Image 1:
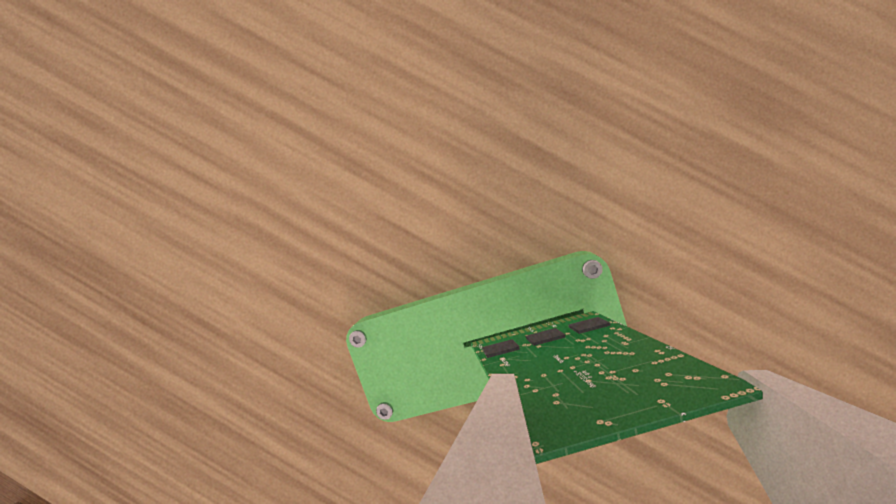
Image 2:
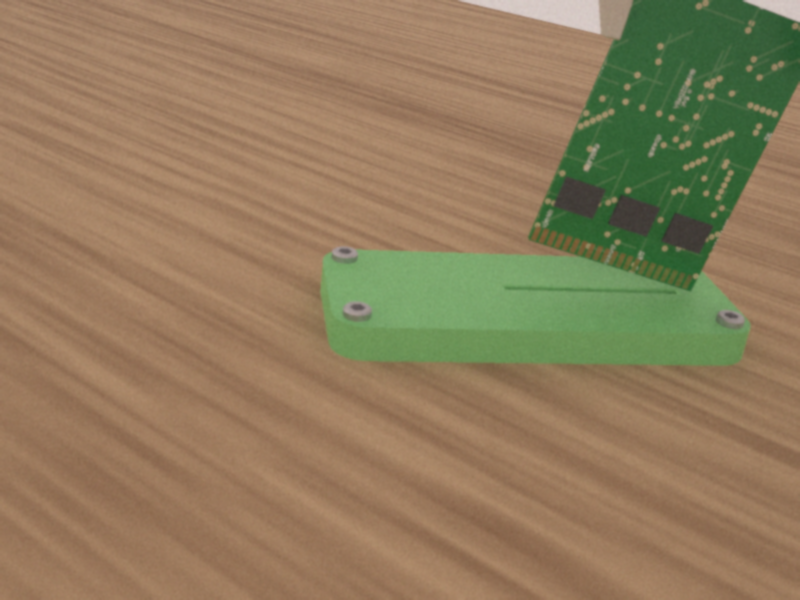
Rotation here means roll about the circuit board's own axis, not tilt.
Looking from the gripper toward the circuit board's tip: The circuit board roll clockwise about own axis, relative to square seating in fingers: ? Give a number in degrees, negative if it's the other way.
-11
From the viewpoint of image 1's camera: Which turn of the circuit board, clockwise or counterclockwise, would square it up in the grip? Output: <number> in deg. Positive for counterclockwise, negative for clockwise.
-11
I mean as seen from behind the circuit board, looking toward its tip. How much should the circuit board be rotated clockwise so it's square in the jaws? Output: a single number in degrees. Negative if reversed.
11
